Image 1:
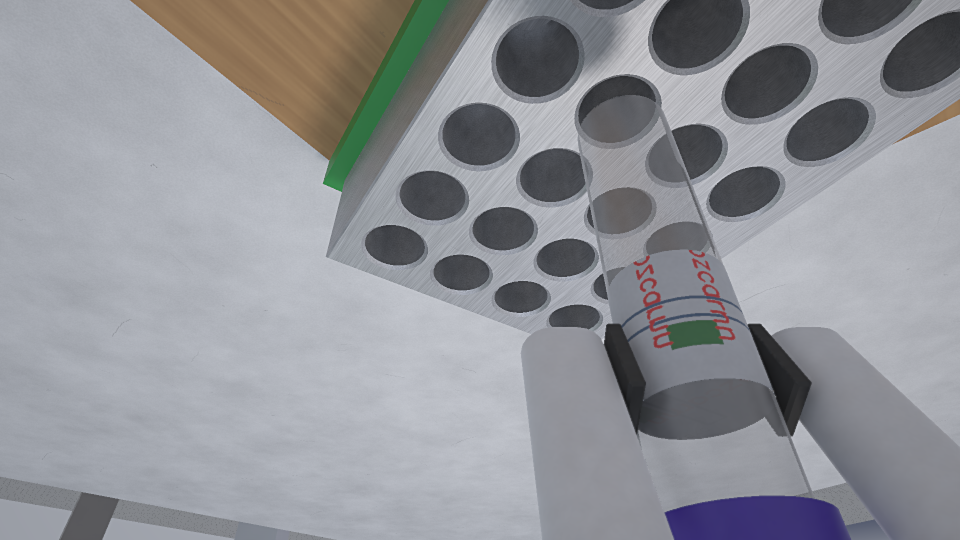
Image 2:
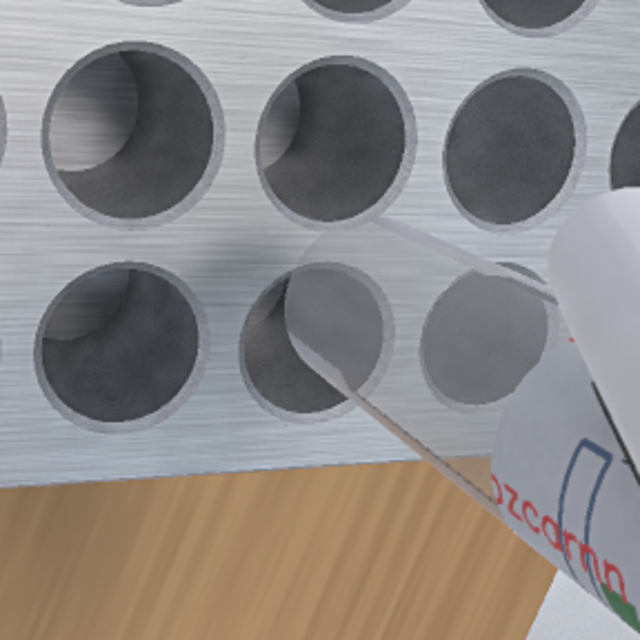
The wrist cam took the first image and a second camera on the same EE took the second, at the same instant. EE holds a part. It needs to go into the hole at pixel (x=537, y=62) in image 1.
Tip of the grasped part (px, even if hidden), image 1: (620, 131)
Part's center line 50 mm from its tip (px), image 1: (669, 302)
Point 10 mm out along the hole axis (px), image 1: (540, 82)
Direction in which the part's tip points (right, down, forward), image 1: [0.00, -0.76, 0.65]
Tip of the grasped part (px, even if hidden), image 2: (361, 298)
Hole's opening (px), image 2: (318, 344)
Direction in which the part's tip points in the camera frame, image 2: [-0.35, -0.27, 0.90]
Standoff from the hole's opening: 30.2 mm
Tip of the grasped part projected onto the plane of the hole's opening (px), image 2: (271, 243)
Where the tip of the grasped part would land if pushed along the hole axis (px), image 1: (601, 65)

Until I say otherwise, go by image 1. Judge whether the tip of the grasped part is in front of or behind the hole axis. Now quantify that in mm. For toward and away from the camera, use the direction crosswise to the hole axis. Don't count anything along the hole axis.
Behind, 6.2 mm

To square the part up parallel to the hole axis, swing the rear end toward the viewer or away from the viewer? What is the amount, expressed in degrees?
0 degrees
